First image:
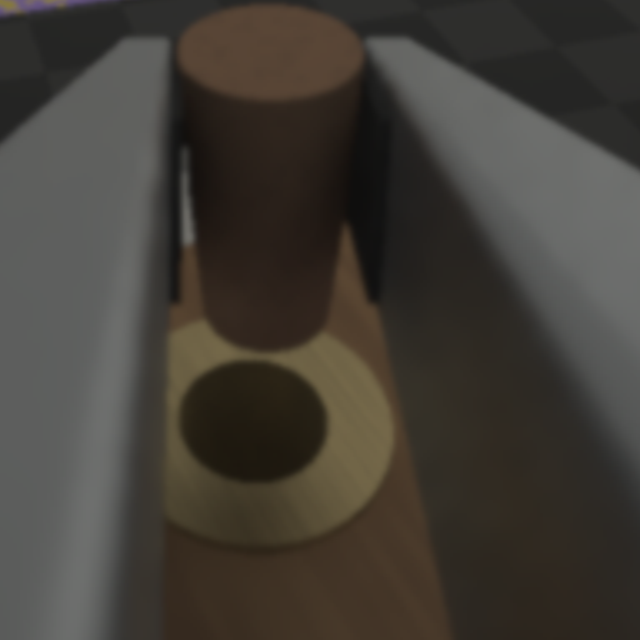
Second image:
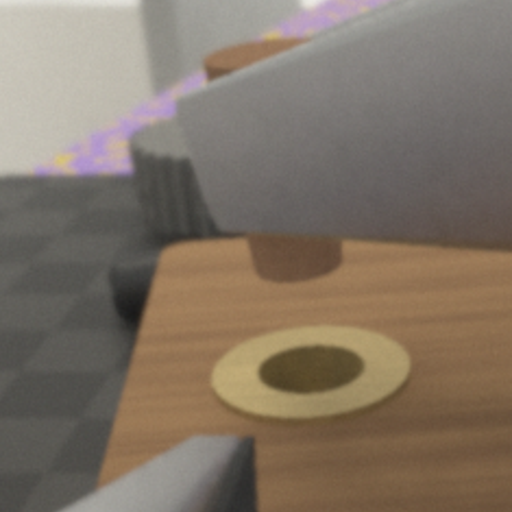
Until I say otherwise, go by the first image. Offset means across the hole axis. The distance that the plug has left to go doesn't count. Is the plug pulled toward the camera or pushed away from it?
pushed
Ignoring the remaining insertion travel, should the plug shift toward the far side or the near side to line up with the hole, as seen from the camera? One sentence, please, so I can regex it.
It should shift toward the near side.
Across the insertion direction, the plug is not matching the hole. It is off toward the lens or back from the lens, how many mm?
Back from the lens, 0.7 mm.
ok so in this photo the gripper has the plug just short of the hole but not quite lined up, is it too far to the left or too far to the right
too far to the right
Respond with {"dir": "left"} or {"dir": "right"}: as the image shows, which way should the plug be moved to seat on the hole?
{"dir": "left"}
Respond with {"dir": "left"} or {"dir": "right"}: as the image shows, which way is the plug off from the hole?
{"dir": "right"}
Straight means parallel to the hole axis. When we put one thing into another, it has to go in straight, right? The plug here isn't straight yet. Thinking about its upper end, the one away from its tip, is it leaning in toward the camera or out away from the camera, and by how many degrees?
Out away from the camera, 3 degrees.
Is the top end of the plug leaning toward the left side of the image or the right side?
Left side
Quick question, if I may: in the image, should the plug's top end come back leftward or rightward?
It should come back 2° rightward.
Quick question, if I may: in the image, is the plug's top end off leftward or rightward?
It is off 2° leftward.
